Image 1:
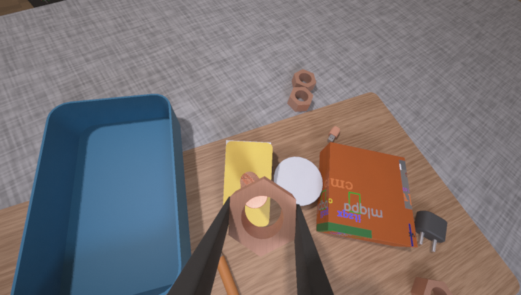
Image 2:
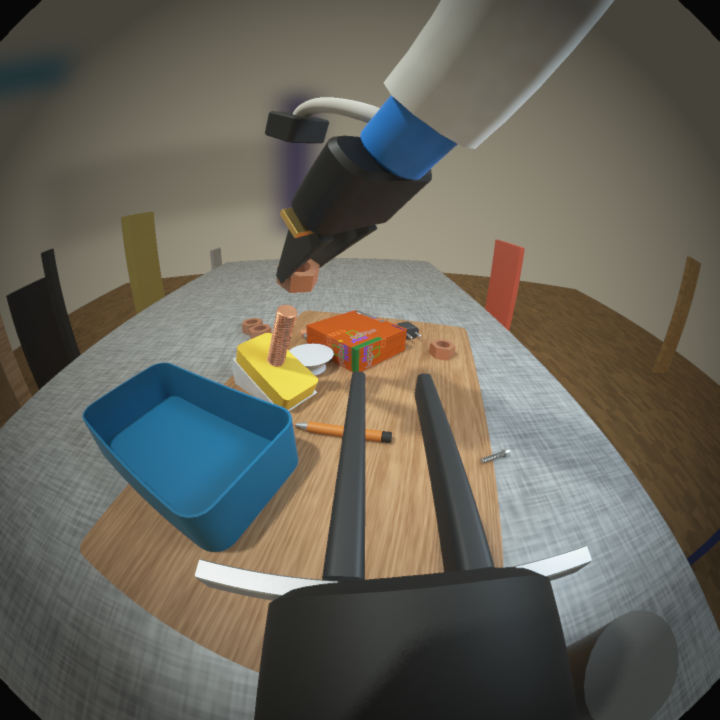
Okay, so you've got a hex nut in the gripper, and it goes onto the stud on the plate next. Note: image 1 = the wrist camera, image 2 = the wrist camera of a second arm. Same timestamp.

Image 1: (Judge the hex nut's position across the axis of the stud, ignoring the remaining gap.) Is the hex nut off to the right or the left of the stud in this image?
The right
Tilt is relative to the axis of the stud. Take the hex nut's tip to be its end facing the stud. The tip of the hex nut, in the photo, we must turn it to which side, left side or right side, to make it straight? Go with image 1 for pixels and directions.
left
